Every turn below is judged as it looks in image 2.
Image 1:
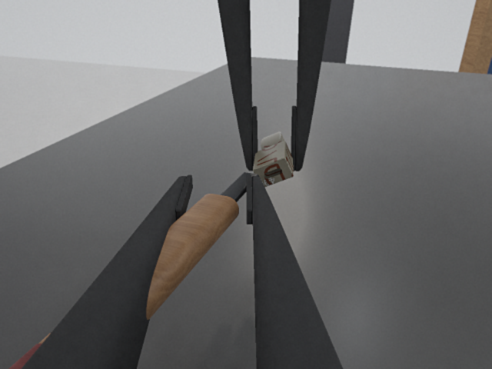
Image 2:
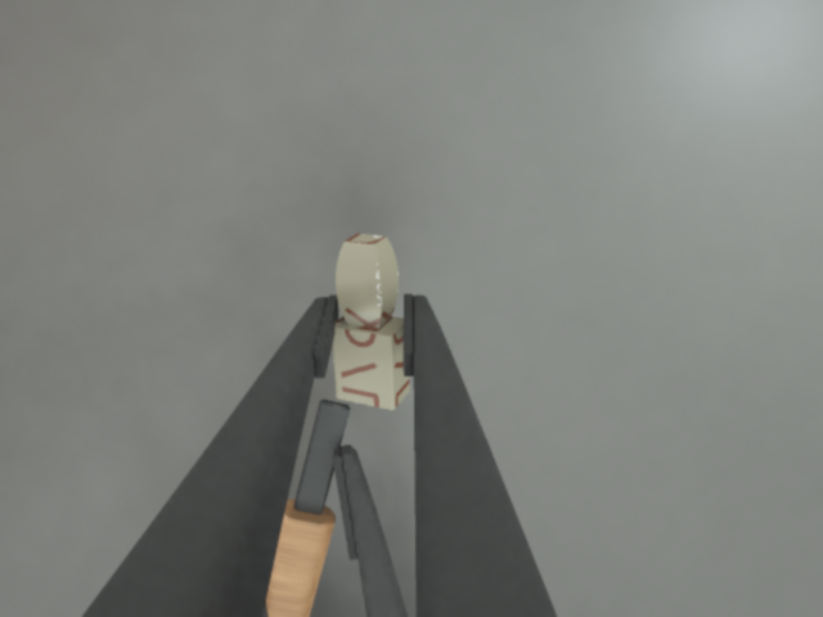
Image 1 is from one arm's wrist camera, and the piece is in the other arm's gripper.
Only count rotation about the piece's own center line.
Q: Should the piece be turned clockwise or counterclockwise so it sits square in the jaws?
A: counterclockwise
